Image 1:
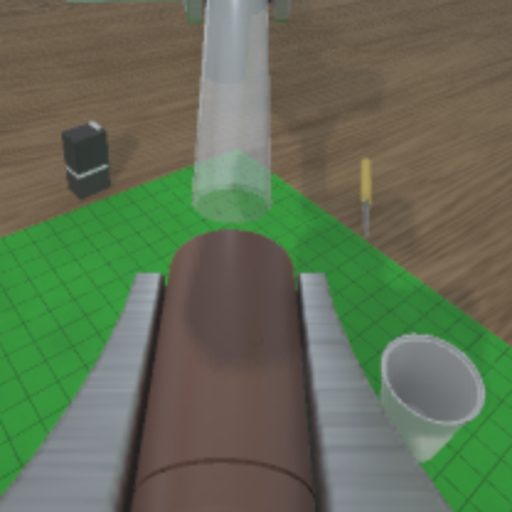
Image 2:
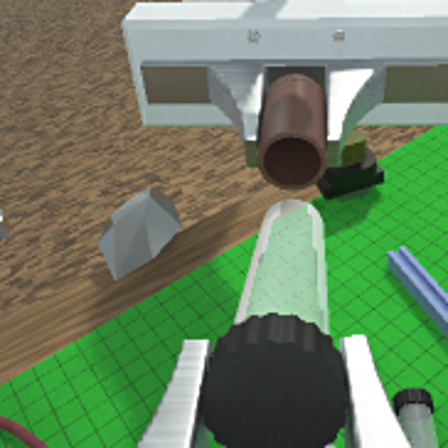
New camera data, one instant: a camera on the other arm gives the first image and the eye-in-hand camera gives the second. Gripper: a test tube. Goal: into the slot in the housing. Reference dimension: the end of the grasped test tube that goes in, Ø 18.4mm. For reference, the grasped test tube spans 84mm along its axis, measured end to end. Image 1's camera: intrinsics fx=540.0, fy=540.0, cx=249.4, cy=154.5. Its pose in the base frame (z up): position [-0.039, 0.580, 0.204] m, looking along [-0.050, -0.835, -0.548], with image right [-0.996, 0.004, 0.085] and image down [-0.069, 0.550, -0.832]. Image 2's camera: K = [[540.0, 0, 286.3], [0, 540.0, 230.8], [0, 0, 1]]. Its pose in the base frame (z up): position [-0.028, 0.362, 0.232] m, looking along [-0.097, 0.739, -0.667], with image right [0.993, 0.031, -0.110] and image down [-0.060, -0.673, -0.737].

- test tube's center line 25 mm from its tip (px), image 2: (289, 259)
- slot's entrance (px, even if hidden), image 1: (232, 272)
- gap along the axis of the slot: 26 mm
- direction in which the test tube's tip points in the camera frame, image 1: [0.00, 0.83, -0.55]
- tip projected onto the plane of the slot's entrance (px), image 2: (294, 179)
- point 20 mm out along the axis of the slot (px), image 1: (234, 202)
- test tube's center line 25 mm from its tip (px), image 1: (234, 120)
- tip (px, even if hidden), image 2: (292, 227)
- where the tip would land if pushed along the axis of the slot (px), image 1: (228, 295)
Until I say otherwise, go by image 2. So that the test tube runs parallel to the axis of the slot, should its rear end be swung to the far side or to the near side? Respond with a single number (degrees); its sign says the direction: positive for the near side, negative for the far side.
-20
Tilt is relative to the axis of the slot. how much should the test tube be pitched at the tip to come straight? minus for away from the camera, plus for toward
+20°
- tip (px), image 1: (231, 207)
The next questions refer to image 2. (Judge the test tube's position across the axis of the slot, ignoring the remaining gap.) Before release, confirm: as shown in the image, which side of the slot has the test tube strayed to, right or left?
Right
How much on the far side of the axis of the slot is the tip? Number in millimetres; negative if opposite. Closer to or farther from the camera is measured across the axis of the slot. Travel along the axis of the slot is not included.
6
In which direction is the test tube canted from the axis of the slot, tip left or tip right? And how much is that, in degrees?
1° right
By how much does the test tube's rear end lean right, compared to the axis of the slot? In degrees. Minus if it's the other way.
-1
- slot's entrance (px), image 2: (292, 162)
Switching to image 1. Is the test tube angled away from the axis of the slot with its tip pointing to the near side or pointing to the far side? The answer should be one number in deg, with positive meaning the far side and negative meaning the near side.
20
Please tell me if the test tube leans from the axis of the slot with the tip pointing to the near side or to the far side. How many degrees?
20° to the far side
